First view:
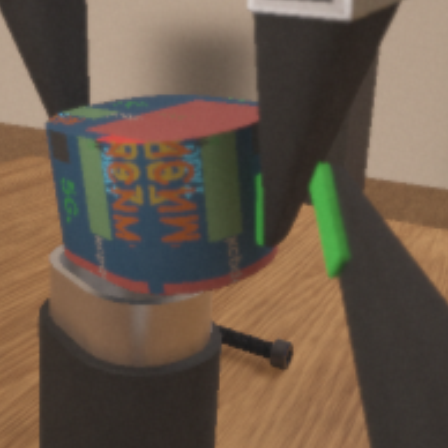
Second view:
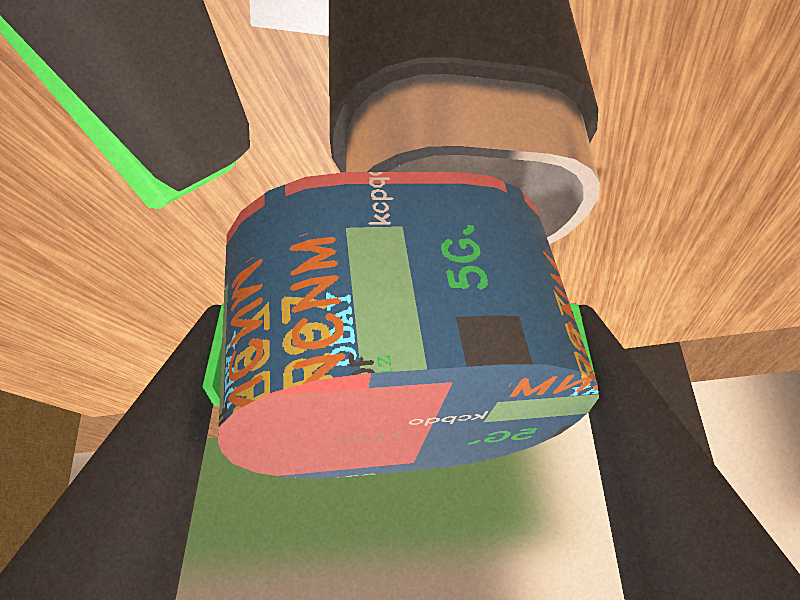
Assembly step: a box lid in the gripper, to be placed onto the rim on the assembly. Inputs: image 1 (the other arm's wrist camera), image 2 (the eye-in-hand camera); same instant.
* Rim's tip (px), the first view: x=129, y=265
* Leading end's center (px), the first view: x=166, y=244
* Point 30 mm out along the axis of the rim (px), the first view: x=132, y=155
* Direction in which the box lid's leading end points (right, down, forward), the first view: [0.11, 0.96, 0.26]
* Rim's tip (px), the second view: x=471, y=210
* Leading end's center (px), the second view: x=386, y=257
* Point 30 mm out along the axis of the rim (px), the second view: x=492, y=359
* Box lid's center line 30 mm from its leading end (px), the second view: x=410, y=420
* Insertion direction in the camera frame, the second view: [-0.06, -0.91, 0.42]
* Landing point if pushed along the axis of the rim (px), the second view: x=383, y=201
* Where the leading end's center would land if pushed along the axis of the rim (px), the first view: x=164, y=290

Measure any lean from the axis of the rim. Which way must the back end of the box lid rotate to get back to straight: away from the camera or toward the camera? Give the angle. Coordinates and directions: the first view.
Away from the camera, 3°

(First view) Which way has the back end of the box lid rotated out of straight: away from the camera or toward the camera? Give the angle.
Toward the camera, 3°

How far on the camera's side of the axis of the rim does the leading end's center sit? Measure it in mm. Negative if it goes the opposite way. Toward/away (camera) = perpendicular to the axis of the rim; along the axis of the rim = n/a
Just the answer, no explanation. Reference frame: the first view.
+14.9

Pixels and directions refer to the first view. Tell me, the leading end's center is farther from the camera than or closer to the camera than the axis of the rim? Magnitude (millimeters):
Closer, 14.9 mm

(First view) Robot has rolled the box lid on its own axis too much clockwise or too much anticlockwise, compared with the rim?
anticlockwise

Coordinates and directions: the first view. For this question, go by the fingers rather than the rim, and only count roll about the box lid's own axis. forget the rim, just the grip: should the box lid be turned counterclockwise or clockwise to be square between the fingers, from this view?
counterclockwise

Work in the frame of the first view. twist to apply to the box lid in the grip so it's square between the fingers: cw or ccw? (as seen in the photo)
ccw

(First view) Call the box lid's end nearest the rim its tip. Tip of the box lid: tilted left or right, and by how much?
Right by 8°

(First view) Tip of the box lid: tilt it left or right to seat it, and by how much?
Left by 8°

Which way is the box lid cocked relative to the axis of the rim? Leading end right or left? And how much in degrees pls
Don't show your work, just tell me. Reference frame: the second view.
Left, 5°
